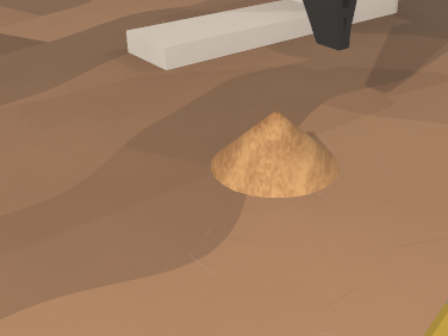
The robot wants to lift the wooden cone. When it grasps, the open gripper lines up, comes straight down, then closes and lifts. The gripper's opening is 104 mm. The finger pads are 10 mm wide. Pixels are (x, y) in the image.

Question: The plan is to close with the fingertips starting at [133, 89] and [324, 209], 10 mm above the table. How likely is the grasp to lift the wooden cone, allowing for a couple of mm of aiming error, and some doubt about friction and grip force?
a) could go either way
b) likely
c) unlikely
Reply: c
